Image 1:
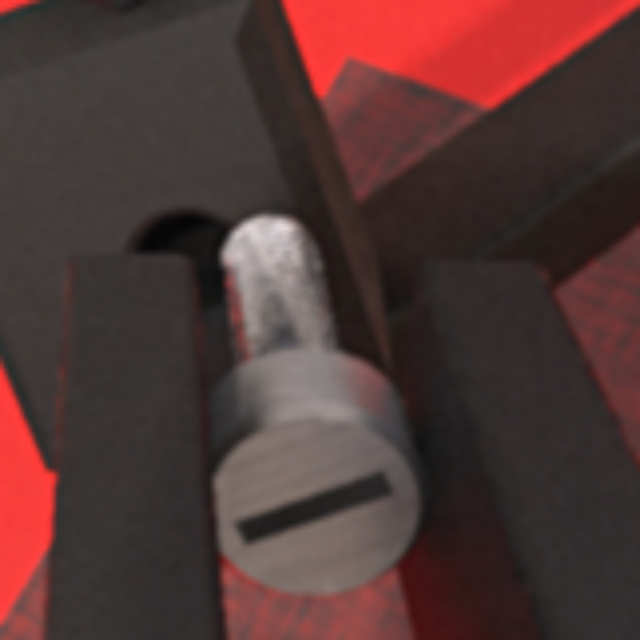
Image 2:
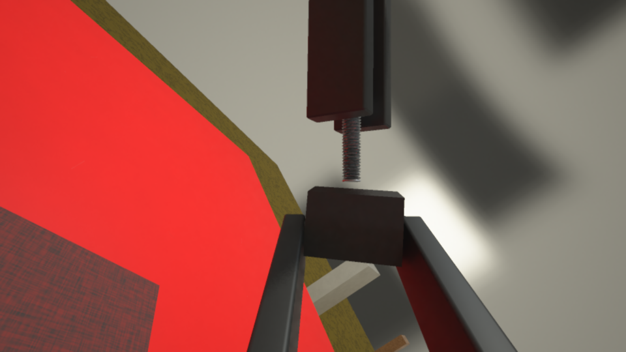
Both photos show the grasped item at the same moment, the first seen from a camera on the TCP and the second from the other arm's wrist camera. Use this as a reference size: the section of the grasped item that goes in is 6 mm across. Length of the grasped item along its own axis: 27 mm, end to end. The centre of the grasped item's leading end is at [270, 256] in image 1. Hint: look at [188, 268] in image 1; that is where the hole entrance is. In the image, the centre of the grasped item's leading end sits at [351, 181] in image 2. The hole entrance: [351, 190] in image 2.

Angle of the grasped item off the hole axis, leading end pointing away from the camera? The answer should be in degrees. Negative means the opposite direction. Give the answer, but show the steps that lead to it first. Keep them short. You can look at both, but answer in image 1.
Leading end at [270, 256]
20 mm back along its center line: [300, 428]
If it were straight, that would be at [268, 415]
The difference has a component of 11.2 px farther from the camera
At about 16.83 px/mm, that's 11.2 / 16.83 = 0.7 mm
Its back end leans asin(0.7 / 20) = 2° that way, so its leading end points closer to the camera
=> -2
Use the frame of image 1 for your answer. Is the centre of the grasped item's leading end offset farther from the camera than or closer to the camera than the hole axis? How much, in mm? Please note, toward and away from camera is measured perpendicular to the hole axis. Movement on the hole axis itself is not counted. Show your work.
Image 1: leading end at [270, 256], hole at [188, 268]
Image 2: leading end at [351, 181], hole at [351, 190]
Let g be the gap along the axis, d the offset away from image 1's camera, and s the offset to the right in image 1
s ≈ 5.2 mm
In image 1 it looks -1.4 mm out along the axis: 0.42 g + 0.9 d - 0.05 s = -1.4
In image 2 it looks 2.8 mm out along the axis: 1.0 g - 0.04 d + 0.08 s = 2.8
Solving: g = 2.3 mm, d = -2.3 mm
=> Closer, 2.3 mm
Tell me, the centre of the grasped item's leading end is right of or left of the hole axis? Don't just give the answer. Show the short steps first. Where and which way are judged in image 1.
Leading end at [270, 256], hole at [188, 268]
Gap along the axis ≈ 2.3 mm
Pushed straight in, it lands at [270, 241]
Its miss has a component of 80.8 px right
Scale that way ≈ 15.51 px/mm
Offset = 80.8 / 15.51 = 5.2 mm
=> Right
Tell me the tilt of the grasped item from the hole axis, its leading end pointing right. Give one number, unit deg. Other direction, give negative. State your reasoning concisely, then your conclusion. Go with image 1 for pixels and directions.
Leading end at [270, 256]
20 mm back along its center line: [300, 428]
If it were straight, that would be at [268, 415]
The difference has a component of 32.8 px right
At about 19.23 px/mm, that's 32.8 / 19.23 = 1.7 mm
Its back end leans asin(1.7 / 20) = 5° that way, so its leading end points left
=> -5
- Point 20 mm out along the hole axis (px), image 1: [169, 423]
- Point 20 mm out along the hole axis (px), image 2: [354, 131]
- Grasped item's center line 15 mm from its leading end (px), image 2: [351, 134]
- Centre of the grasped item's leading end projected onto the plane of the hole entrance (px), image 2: [350, 189]
